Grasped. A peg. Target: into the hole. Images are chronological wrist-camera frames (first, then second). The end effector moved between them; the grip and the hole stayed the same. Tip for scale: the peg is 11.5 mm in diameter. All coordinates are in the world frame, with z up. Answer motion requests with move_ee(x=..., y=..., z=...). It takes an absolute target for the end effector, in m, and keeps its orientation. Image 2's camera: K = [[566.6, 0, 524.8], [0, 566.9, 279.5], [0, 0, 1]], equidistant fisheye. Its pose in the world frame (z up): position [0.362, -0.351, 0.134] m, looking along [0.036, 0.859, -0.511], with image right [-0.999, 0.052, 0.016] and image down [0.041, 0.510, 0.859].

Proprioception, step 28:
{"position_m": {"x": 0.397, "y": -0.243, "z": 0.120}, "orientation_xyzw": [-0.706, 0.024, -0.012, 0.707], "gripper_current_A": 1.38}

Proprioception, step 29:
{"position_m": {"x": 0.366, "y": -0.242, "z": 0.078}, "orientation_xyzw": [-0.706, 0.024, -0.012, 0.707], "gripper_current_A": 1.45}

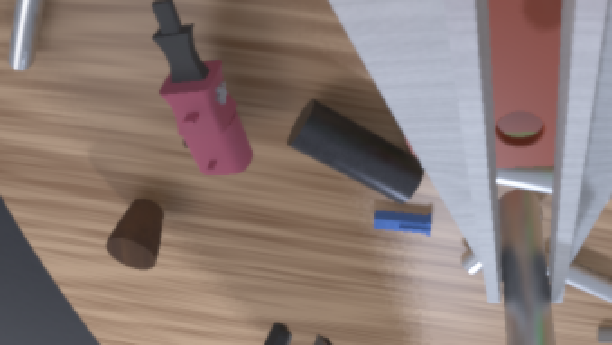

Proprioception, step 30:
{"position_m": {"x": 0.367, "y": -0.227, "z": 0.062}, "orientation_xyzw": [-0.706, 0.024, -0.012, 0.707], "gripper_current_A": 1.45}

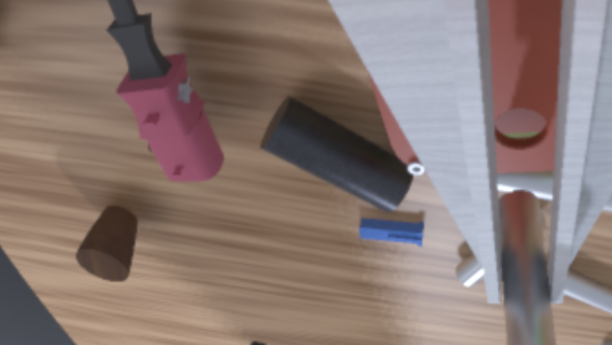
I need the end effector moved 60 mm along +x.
move_ee(x=0.427, y=-0.227, z=0.062)
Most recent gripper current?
1.45 A
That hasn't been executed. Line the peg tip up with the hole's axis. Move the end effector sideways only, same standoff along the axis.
move_ee(x=0.365, y=-0.242, z=0.062)
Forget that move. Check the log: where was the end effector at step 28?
{"x": 0.397, "y": -0.243, "z": 0.120}
